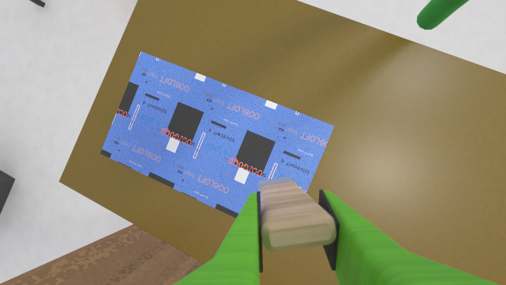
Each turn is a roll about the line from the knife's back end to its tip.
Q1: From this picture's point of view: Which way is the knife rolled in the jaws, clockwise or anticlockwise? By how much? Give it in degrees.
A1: Anticlockwise, 6°

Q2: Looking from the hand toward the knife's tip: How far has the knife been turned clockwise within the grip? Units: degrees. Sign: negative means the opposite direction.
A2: -6

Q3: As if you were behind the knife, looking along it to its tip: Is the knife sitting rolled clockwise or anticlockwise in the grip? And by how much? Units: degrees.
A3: Anticlockwise, 6°
